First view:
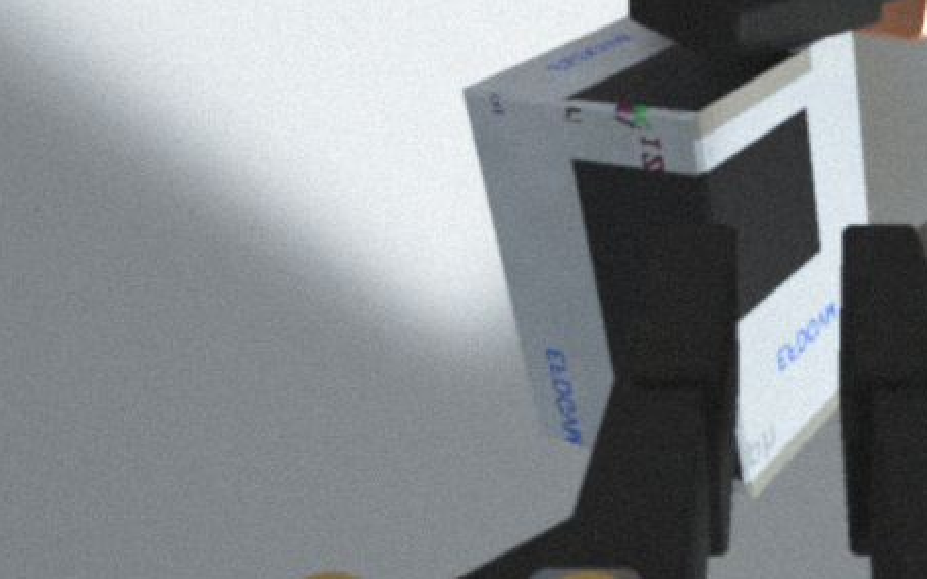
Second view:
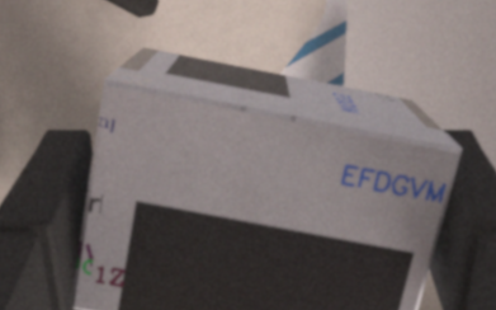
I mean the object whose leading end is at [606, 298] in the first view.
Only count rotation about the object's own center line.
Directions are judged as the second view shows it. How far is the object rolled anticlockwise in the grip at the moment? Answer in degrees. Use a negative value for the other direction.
-11
